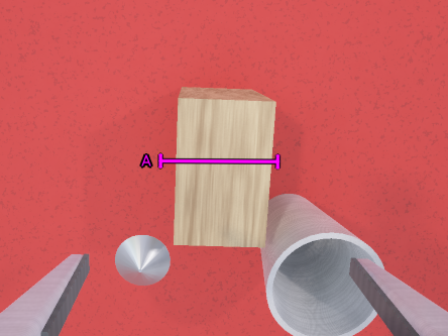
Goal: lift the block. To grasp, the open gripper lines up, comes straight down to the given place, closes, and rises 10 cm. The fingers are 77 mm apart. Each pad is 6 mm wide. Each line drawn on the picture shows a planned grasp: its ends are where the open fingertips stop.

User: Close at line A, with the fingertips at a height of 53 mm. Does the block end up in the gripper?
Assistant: Yes
